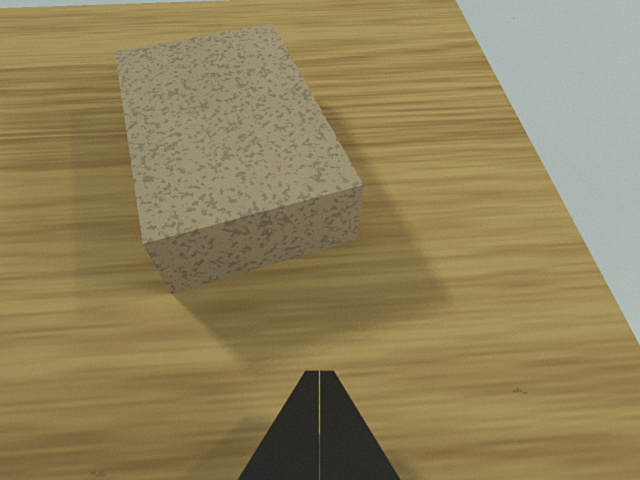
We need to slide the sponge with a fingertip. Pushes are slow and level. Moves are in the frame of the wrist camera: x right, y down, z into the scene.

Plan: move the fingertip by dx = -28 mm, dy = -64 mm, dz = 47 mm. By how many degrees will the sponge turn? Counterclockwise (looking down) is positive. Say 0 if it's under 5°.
0

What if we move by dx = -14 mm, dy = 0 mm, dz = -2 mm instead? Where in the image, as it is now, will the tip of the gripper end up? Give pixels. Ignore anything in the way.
[265, 403]
